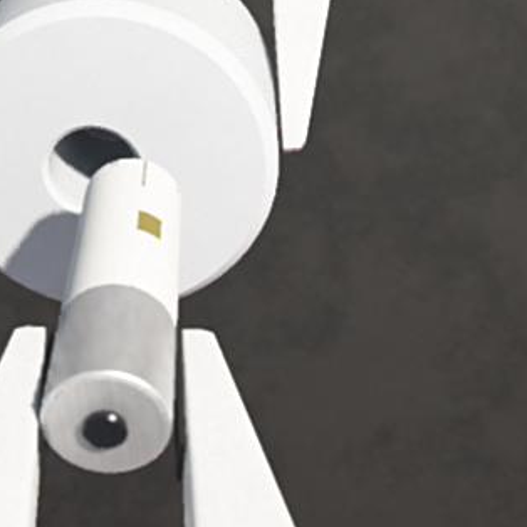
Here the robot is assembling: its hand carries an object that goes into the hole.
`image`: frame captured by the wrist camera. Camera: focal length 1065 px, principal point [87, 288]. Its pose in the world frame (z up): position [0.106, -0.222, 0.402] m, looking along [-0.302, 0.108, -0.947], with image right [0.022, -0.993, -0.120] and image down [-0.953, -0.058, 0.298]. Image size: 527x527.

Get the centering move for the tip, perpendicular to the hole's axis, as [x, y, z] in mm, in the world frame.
[-3.1, 7.6, -0.9]

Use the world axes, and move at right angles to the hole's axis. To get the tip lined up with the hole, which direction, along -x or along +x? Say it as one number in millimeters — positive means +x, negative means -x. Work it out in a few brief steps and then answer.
Move right ≈ -6.9 mm, along [-0.18, -0.98, -0.05]
Move to the far side ≈ 4.6 mm, along [-0.94, 0.19, -0.27]
x: -6.9 × -0.18 + 4.6 × -0.94 = -3.1 mm
So: -3.1

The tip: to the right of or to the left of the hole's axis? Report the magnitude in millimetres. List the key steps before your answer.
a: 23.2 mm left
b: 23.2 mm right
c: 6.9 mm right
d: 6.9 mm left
Tip at [132, 201], hole at [92, 172]
Gap along the axis ≈ 14.7 mm
Pushed straight in, it lands at [140, 156]
Its miss has a component of 43.3 px right
Scale that way ≈ 6.28 px/mm
Offset = 43.3 / 6.28 = 6.9 mm
So: c

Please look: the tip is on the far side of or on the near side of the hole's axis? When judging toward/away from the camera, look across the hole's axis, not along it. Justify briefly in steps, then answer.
Tip at [132, 201], hole at [92, 172]
Gap along the axis ≈ 14.7 mm
Pushed straight in, it lands at [140, 156]
Its miss has a component of 25.6 px to the near side
Scale that way ≈ 5.61 px/mm
Offset = 25.6 / 5.61 = 4.6 mm
So: Near side

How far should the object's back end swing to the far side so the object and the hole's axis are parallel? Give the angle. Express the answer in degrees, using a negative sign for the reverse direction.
0

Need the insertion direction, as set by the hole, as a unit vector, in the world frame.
[0.28, 0.00, -0.96]
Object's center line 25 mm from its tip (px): [121, 296]
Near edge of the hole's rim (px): [101, 131]
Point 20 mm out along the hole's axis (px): [76, 236]
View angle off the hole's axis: 28°
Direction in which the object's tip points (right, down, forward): [0.09, -0.55, 0.83]
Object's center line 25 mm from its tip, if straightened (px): [115, 296]
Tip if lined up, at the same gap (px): [81, 217]
